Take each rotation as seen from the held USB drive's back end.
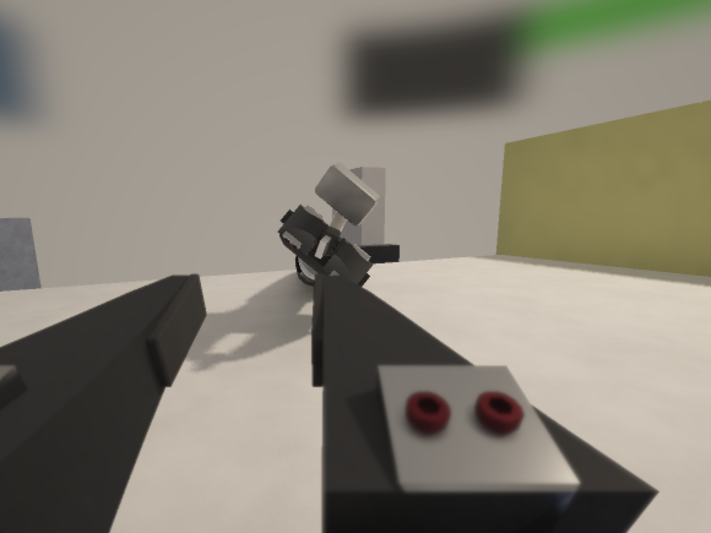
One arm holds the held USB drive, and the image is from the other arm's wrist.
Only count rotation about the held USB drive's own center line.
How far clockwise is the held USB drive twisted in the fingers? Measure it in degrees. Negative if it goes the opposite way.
16
